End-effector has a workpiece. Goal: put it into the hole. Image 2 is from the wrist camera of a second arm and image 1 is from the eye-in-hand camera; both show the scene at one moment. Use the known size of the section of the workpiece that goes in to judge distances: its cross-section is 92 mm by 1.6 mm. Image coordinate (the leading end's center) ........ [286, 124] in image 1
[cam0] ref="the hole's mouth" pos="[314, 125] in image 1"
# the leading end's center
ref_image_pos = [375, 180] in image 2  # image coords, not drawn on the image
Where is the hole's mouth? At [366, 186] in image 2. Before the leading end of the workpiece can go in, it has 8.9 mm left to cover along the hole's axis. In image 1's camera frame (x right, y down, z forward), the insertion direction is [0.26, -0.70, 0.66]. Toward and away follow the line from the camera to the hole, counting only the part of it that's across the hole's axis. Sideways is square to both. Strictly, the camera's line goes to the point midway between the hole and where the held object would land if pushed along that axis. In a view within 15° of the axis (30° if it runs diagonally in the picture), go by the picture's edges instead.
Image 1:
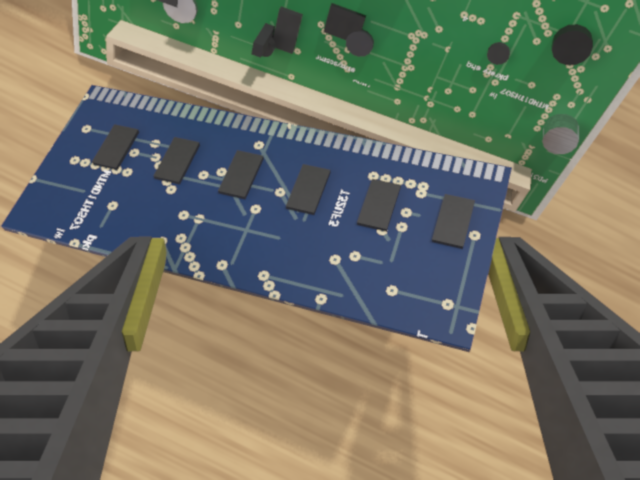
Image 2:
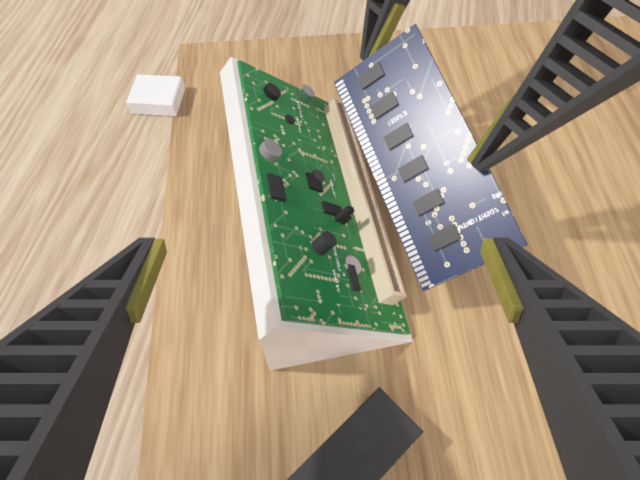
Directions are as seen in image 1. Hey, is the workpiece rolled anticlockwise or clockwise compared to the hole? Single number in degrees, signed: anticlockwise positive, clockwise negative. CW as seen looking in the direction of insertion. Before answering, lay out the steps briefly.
Across its leading end, its midline runs from [102, 88] to [499, 166]
Matched to the hole, that would run from [89, 51] to [485, 197]
So it's rolled about 15° anticlockwise
Final answer: +15
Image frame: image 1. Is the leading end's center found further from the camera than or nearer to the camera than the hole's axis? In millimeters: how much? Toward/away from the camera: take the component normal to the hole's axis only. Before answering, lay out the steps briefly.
Image 1: leading end at [286, 124], hole at [314, 125]
Image 2: leading end at [375, 180], hole at [366, 186]
Let g be the gap along the axis, d the offset away from image 1's camera, and s the offset to the right in image 1
s ≈ -5.4 mm
In image 1 it looks 2.2 mm out along the axis: 0.64 g + 0.77 d + 0.02 s = 2.2
In image 2 it looks 0.4 mm across the axis (down is positive): 0.74 d - 0.67 s = 0.4
Solving: g = 8.8 mm, d = -4.3 mm
Final answer: 4.3 mm nearer
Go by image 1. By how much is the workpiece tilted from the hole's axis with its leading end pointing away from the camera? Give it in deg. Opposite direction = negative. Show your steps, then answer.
If it were straight, the workpiece would be seen about 41° from end-on
It's seen about 54° from end-on
Its tail end leans 54 - 41 = 13° further from the camera, so its leading end points nearer to the camera
Final answer: -13
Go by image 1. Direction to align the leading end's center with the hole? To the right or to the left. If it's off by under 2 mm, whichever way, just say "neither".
Right
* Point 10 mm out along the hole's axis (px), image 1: [302, 153]
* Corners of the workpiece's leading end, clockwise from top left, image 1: [101, 85], [500, 164], [499, 169], [103, 90]
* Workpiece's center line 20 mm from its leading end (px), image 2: [421, 153]
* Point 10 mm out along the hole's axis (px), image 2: [383, 172]
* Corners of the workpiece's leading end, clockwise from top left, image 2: [335, 86], [337, 88], [421, 285], [420, 285]
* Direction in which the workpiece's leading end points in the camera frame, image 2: [-0.78, 0.44, 0.44]
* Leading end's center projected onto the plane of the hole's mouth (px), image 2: [360, 193]
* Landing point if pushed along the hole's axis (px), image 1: [298, 100]
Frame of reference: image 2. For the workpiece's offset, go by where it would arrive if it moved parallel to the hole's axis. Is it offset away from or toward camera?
Toward
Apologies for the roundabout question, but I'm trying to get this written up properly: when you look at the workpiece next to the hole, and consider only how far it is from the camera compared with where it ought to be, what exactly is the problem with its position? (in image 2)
It's too close to the camera
